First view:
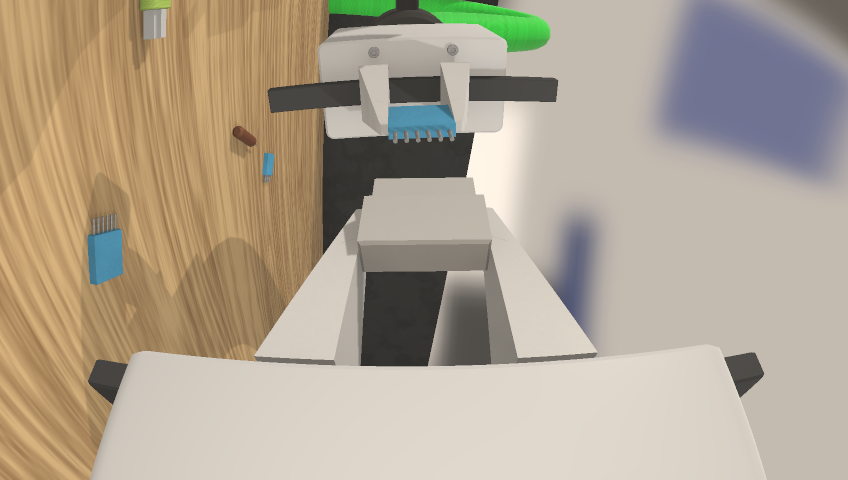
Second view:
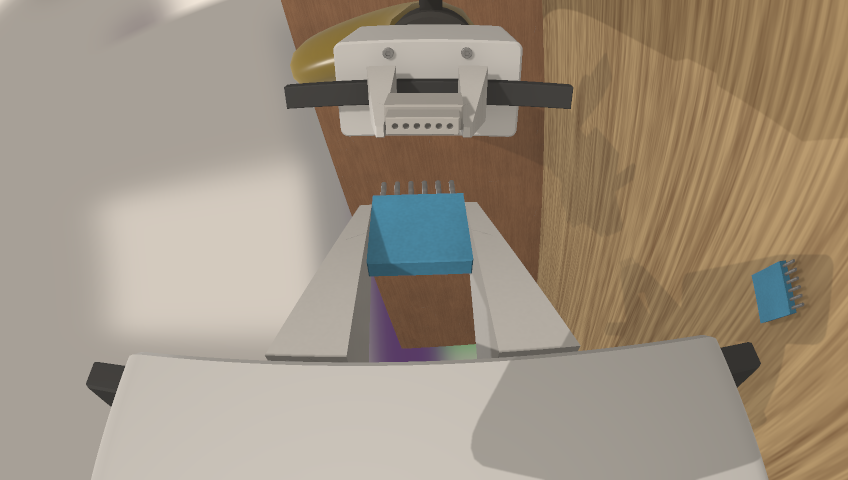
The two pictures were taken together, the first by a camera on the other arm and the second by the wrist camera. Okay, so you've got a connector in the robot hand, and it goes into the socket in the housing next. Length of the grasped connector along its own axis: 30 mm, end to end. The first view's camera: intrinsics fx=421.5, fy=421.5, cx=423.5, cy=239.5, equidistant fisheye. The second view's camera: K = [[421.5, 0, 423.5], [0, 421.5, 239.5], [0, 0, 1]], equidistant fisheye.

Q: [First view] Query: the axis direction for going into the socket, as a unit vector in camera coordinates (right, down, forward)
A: [0.01, 0.69, -0.72]
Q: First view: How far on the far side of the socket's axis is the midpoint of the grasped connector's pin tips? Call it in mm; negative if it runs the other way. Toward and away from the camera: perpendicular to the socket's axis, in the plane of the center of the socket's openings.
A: 4
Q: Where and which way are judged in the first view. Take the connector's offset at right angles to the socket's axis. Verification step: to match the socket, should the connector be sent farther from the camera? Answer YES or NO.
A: NO
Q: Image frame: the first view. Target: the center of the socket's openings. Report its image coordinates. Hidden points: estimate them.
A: x=423, y=187
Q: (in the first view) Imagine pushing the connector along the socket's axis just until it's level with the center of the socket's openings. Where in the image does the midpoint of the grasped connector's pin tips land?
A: x=424, y=201
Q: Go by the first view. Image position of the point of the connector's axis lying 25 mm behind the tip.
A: x=419, y=114
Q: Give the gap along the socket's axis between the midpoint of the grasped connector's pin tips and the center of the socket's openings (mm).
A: 30 mm
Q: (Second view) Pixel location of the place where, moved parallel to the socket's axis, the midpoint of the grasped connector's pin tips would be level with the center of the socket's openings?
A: x=422, y=138
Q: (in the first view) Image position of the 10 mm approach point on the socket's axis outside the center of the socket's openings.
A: x=423, y=164
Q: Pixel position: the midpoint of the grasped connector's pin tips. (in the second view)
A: x=417, y=182
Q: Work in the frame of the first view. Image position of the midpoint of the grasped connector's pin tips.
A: x=423, y=140
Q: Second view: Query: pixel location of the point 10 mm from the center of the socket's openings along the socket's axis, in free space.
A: x=421, y=138
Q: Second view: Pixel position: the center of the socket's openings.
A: x=422, y=126
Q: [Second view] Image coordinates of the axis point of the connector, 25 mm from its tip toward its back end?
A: x=419, y=252
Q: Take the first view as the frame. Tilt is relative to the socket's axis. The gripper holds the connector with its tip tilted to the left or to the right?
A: The tip is tilted to the right.
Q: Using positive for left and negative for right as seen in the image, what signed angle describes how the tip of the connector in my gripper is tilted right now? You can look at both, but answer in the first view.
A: -4°
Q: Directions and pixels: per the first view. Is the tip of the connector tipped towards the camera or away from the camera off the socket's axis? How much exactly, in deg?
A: towards, 9°
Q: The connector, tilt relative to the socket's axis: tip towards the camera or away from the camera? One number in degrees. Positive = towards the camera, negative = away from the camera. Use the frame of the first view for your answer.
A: 9
